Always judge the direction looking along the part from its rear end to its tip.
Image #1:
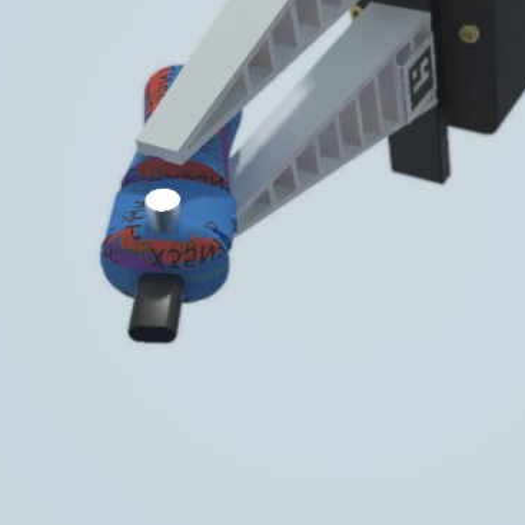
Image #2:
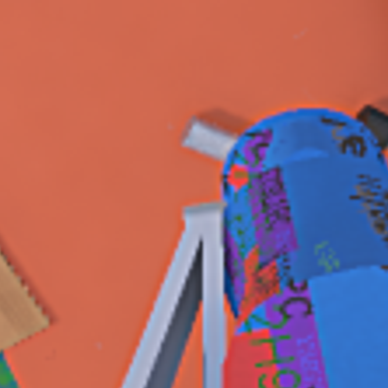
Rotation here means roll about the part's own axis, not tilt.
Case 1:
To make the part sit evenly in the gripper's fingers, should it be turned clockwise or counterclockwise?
Clockwise

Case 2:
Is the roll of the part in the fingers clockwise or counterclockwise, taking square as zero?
Counterclockwise
